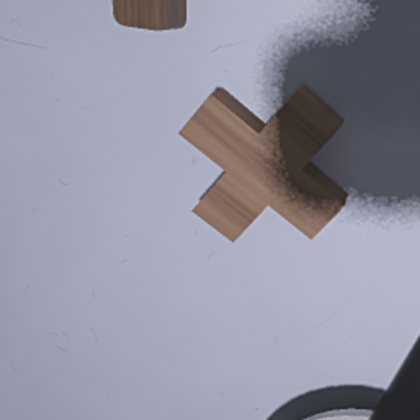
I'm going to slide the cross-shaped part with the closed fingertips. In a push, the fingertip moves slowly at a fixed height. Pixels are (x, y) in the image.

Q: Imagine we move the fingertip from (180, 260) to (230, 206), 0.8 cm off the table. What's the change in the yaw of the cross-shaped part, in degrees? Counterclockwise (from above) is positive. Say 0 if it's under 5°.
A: 0
